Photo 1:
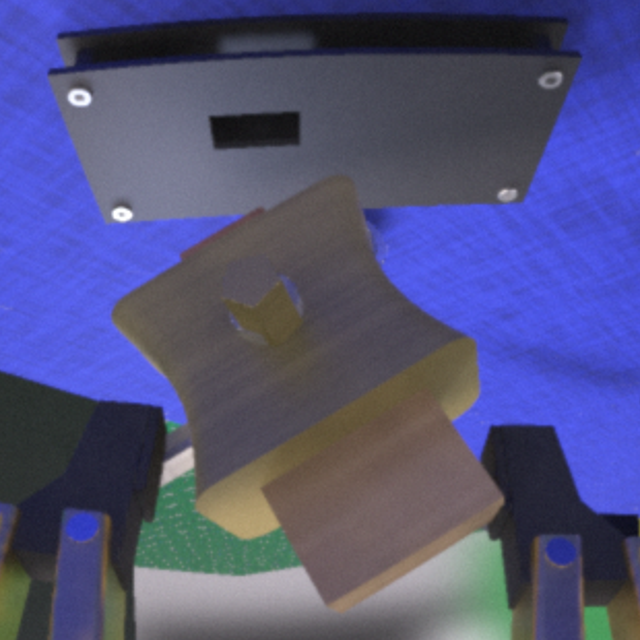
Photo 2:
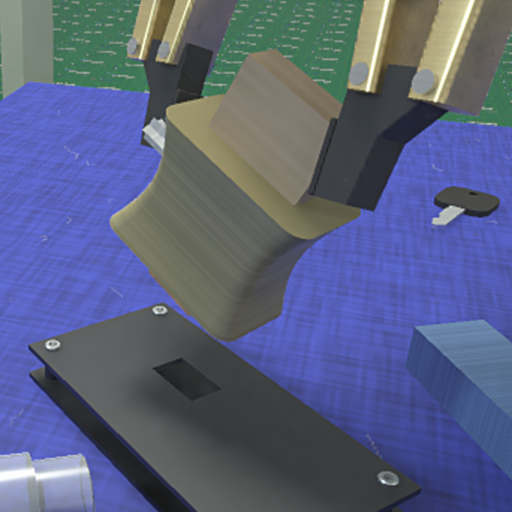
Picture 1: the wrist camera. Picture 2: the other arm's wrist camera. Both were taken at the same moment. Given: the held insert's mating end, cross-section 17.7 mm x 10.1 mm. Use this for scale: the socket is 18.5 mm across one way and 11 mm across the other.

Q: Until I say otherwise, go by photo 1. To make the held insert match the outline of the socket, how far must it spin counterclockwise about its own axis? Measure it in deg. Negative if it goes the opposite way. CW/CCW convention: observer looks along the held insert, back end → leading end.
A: -12
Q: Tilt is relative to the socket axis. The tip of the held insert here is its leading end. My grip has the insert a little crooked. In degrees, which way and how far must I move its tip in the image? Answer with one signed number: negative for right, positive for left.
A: -23°
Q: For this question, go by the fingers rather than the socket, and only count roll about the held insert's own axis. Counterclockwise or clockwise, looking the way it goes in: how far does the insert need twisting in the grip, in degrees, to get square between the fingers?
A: clockwise, 16 degrees
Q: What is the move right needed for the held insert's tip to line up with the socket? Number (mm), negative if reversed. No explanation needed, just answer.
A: 5.4
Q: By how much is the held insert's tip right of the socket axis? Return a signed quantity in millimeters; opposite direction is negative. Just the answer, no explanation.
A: -5.4
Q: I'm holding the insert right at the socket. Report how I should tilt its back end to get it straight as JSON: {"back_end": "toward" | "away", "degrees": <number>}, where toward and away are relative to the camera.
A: {"back_end": "away", "degrees": 11}
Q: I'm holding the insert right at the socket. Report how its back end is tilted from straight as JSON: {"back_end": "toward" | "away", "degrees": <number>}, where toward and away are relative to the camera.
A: {"back_end": "toward", "degrees": 11}
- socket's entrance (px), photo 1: (255, 130)
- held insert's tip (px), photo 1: (228, 243)
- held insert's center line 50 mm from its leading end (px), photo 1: (359, 463)
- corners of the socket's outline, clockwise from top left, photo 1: (208, 116), (300, 111), (300, 145), (213, 150)
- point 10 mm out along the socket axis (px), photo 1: (255, 169)
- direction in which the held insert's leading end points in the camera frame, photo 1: [-0.51, -0.72, 0.47]
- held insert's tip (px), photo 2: (179, 289)
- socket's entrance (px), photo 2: (186, 378)
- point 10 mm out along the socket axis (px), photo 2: (188, 349)
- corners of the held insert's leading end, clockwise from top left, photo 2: (148, 273), (171, 264), (210, 305), (188, 316)
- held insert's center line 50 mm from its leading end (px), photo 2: (269, 151)
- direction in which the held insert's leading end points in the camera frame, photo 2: [-0.32, 0.66, 0.68]
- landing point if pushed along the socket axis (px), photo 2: (173, 369)
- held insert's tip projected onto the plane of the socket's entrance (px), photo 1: (229, 133)
